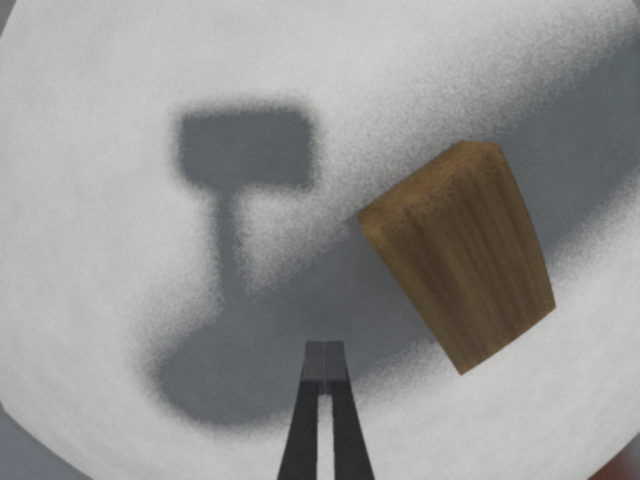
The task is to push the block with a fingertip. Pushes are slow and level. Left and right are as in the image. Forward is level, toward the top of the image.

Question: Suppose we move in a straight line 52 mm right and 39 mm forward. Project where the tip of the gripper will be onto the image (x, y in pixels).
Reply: (445, 271)

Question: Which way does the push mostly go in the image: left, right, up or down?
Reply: right

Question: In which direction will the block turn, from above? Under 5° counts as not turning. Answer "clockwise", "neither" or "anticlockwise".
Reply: neither
